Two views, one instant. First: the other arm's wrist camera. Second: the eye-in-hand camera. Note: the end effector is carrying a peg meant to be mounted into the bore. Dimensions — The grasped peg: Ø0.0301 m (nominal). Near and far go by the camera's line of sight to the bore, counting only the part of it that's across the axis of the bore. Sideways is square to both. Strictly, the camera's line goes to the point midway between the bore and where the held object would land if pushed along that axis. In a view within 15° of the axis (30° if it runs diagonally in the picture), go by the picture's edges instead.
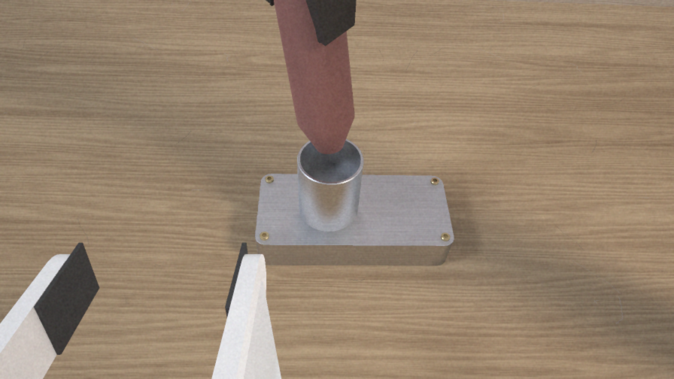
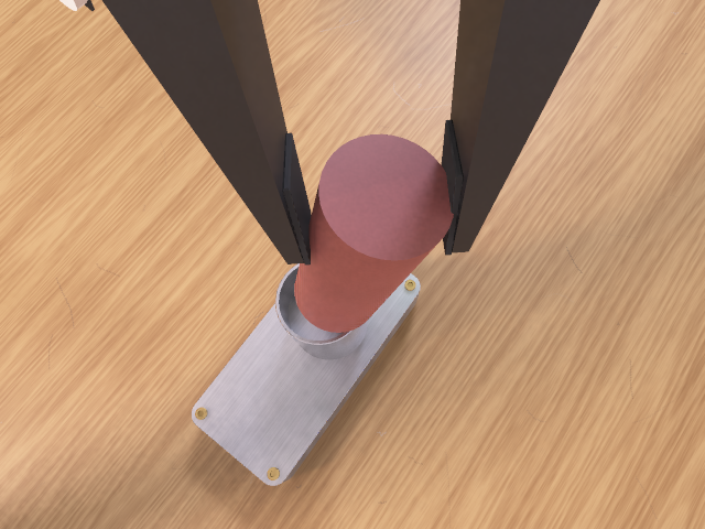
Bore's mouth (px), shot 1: (330, 158)
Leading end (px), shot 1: (329, 145)
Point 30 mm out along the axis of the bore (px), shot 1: (332, 117)
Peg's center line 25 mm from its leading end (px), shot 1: (324, 105)
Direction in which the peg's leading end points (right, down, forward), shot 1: [0.10, 0.75, 0.65]
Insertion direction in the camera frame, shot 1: [-0.05, 0.63, 0.77]
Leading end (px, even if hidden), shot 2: (330, 303)
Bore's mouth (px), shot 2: (319, 299)
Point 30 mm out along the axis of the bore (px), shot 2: (310, 277)
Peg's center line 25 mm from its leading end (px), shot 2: (339, 285)
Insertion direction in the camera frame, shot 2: [0.05, 0.31, 0.95]
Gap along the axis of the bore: 4 mm
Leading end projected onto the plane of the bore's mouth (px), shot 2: (331, 306)
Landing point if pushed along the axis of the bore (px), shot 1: (329, 151)

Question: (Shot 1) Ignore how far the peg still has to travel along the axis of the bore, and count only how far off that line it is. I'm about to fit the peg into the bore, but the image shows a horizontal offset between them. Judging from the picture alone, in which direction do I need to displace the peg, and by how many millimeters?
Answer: Right, 1 mm.

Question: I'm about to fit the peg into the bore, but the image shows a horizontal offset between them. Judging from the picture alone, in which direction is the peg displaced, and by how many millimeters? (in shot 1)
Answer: Left, 1 mm.

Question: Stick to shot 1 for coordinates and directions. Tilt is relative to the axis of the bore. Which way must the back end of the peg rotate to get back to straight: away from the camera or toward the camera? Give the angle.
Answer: Toward the camera, 10°

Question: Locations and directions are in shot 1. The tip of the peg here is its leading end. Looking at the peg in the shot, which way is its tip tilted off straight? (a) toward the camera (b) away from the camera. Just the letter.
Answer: a

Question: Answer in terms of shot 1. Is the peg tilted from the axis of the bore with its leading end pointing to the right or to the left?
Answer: Right

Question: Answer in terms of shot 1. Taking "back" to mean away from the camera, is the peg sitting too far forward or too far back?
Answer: too far back

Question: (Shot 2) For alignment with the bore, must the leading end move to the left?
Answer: Yes

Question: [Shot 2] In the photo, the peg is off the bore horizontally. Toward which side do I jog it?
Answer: The left side

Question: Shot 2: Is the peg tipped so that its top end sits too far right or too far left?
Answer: right
